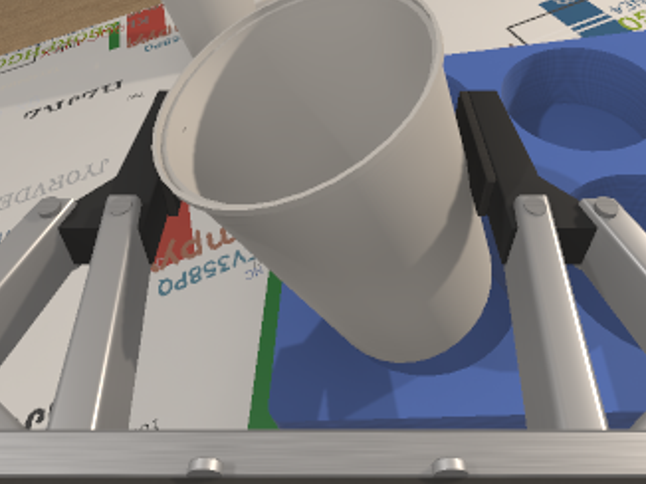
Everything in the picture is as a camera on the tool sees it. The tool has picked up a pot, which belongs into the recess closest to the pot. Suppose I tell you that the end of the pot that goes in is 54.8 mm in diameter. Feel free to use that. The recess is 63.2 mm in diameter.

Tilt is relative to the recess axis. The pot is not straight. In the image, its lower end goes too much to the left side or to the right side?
right
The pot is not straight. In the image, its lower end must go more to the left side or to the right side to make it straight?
left
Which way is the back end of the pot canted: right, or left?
It's canted left.
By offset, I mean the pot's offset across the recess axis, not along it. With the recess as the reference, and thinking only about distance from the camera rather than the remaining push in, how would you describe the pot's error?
Closer to the camera than the target
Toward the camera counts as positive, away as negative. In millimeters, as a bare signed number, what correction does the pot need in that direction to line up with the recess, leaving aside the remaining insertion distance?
-2.0
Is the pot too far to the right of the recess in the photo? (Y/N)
N
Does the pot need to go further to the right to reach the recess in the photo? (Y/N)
Y
